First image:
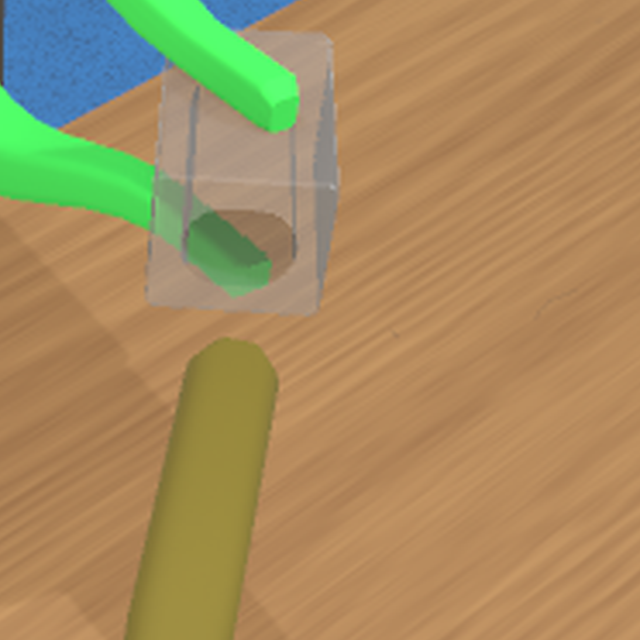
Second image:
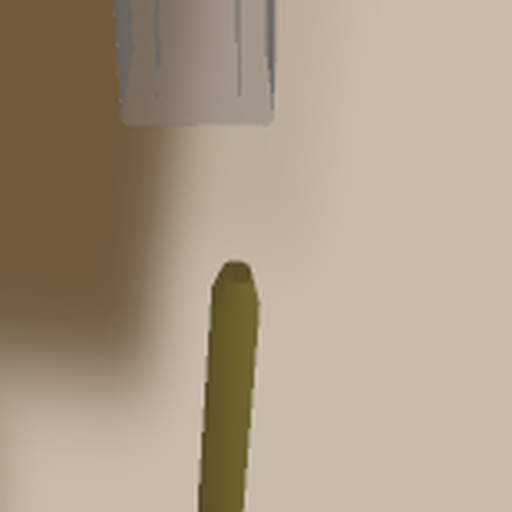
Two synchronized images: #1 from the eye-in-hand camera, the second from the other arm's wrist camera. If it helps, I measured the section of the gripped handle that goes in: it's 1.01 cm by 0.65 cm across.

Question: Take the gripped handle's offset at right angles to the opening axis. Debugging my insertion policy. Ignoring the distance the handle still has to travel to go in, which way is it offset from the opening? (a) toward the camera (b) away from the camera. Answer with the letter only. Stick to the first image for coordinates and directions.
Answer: a

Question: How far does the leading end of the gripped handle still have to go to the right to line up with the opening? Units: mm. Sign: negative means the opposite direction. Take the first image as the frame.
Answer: -0.1

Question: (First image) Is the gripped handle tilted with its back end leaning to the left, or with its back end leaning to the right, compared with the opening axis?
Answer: Left

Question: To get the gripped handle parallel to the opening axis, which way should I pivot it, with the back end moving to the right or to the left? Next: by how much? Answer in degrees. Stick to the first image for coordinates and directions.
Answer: 7° right

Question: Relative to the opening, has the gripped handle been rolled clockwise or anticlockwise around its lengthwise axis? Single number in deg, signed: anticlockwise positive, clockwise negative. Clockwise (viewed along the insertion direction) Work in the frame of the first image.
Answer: -5

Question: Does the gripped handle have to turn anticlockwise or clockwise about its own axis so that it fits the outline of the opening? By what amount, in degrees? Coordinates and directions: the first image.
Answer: 5° anticlockwise

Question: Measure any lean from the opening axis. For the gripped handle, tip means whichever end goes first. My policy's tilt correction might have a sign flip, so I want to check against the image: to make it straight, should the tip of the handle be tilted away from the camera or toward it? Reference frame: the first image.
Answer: The tip should be tilted away from the camera.

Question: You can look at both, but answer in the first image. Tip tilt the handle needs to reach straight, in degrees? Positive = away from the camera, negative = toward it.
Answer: +4°
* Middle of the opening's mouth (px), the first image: [238, 248]
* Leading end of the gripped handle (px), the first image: [236, 354]
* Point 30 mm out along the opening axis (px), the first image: [234, 399]
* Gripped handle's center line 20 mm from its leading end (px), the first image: [210, 481]
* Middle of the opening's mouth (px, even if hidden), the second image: [198, 86]
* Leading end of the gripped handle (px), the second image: [237, 271]
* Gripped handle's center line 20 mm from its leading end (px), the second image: [228, 393]
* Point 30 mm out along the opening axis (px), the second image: [202, 279]
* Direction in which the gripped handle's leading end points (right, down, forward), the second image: [0.05, -0.96, -0.29]
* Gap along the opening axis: 28.4 mm
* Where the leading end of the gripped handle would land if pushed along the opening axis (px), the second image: [236, 87]
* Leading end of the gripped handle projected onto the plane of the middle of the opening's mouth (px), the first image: [240, 212]
